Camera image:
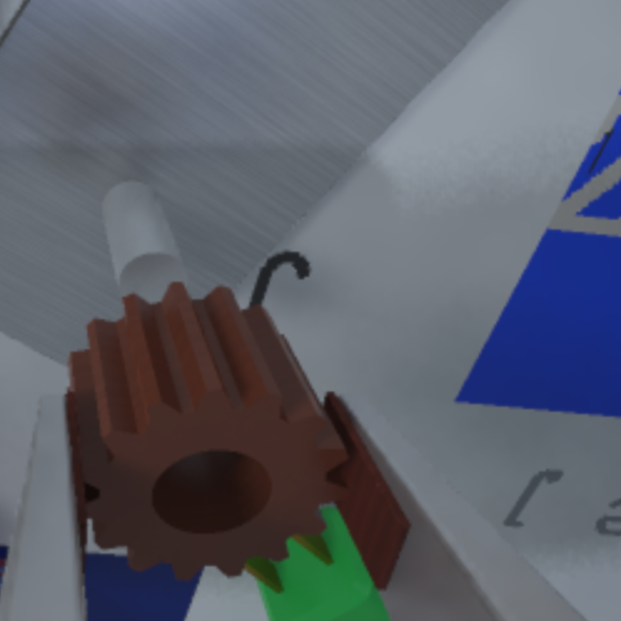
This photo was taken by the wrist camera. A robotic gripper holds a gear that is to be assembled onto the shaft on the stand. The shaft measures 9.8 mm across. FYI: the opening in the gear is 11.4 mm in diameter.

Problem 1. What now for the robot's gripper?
It's lined up and straight, so guide it straight on.
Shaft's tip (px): (152, 282)
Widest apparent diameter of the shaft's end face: 70 px
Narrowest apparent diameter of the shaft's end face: 57 px
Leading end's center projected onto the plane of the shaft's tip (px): (149, 281)
